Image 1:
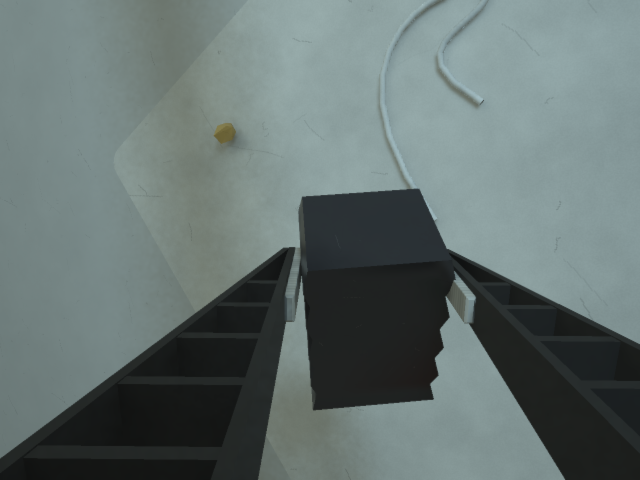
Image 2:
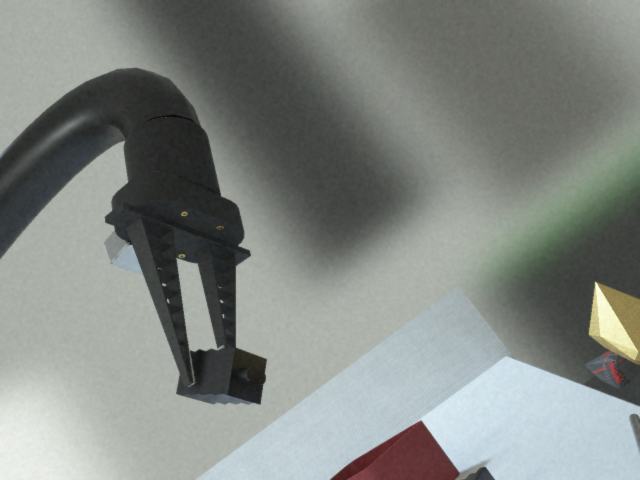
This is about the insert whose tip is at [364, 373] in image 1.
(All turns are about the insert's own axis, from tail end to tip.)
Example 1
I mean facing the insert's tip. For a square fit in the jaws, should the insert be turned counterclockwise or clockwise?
counterclockwise
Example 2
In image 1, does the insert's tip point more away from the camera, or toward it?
away
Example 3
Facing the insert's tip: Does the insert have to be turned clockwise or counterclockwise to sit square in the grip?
counterclockwise
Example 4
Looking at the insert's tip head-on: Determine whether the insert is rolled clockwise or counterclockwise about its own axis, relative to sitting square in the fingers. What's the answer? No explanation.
clockwise
